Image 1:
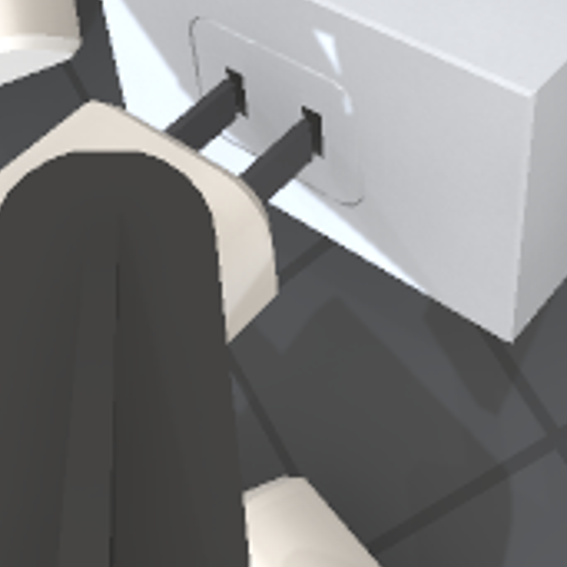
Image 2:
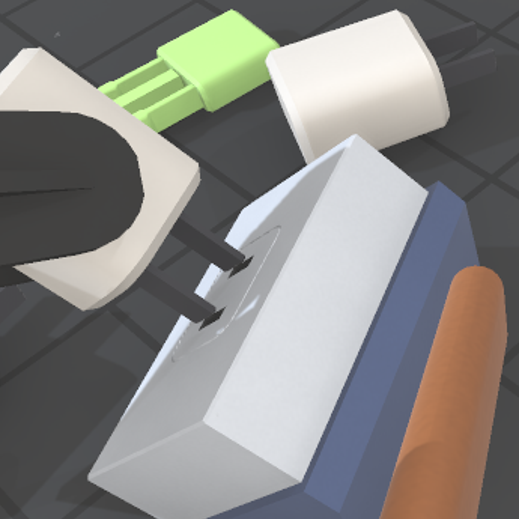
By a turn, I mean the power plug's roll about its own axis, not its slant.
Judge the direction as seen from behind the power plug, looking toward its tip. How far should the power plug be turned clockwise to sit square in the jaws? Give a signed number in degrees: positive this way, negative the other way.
11
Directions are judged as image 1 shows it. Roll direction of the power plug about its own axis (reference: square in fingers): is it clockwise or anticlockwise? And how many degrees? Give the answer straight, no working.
anticlockwise, 11 degrees
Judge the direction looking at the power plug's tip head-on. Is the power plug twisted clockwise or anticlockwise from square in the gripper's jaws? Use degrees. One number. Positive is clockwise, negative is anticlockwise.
11
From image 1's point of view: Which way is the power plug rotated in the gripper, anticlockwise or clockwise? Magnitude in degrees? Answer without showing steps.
anticlockwise, 11 degrees
